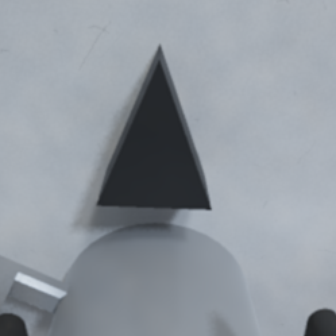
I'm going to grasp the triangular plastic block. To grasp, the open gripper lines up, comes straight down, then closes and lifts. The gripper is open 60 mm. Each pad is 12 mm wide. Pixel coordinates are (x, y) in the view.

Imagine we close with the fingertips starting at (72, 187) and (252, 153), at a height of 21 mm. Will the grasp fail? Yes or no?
No
